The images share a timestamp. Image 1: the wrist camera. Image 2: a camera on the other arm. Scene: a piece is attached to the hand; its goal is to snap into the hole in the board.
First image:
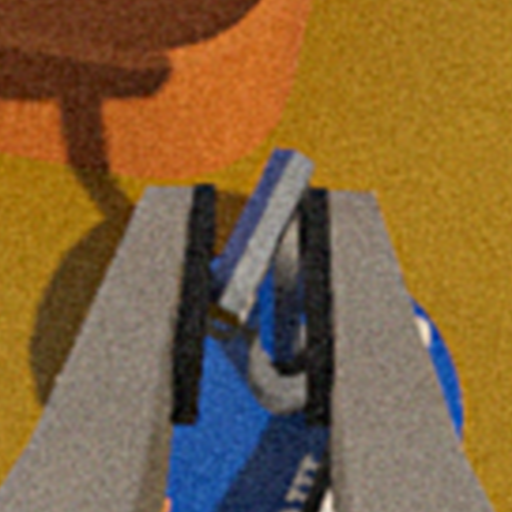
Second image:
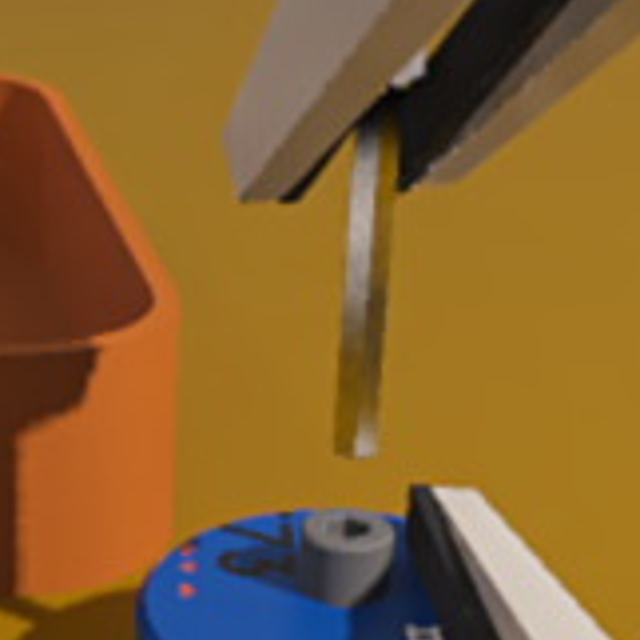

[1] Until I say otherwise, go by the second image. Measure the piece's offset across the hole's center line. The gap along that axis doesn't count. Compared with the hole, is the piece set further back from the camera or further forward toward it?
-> Further forward
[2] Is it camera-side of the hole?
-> Yes.
